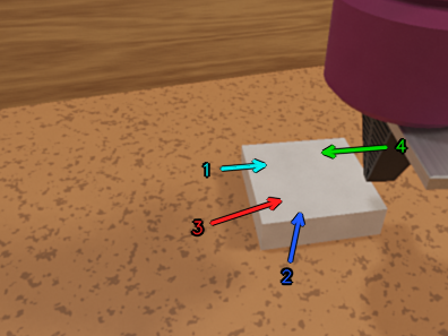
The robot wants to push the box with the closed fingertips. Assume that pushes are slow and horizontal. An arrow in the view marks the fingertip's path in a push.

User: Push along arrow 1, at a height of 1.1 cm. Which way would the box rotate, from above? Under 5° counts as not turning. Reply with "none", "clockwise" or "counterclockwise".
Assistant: clockwise
